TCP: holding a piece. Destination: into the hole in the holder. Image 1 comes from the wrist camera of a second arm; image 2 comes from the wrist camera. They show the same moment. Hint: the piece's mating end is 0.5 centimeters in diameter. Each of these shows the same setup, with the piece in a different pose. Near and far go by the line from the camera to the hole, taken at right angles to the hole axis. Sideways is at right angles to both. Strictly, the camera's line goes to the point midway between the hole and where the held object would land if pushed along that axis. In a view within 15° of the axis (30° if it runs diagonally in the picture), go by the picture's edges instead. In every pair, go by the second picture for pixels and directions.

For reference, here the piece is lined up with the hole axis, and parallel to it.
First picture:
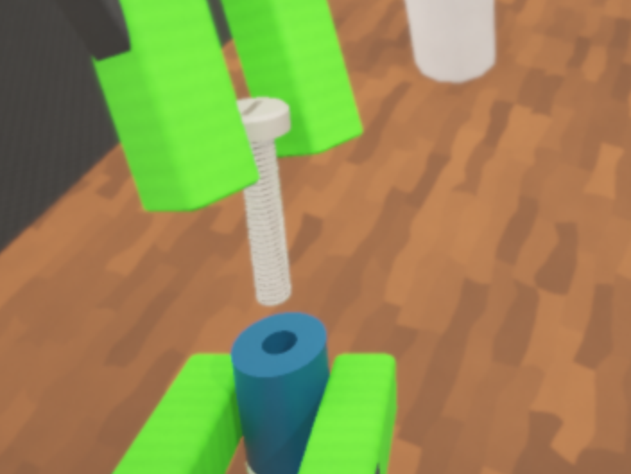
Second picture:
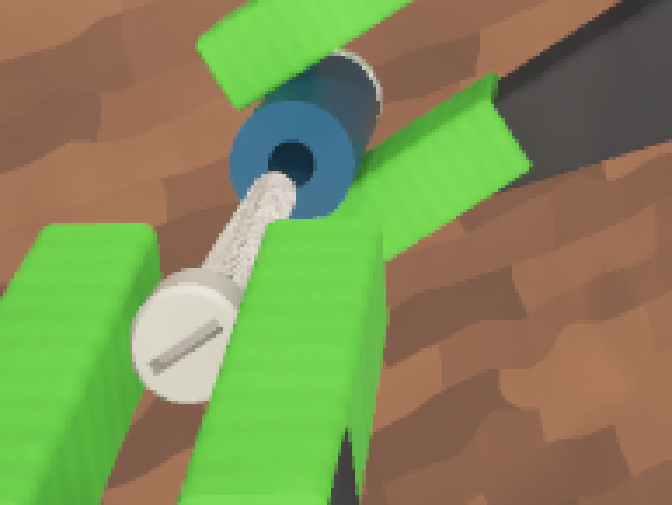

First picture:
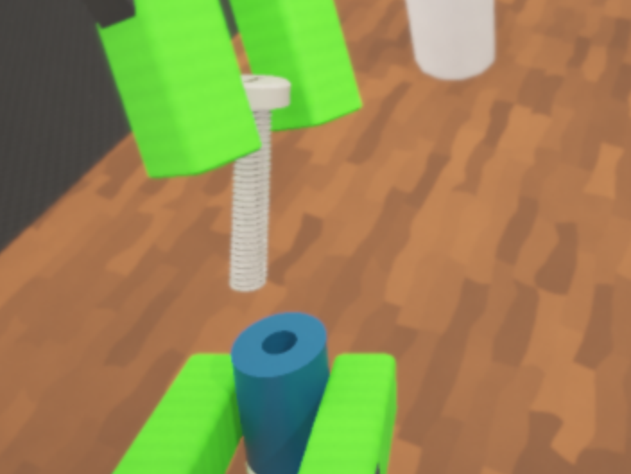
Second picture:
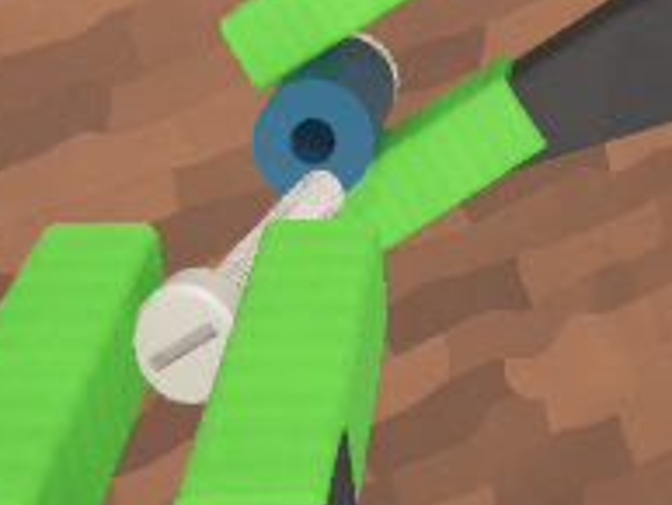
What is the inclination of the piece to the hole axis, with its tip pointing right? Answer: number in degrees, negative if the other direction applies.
+9
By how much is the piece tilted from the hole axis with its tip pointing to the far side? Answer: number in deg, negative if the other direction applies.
-5
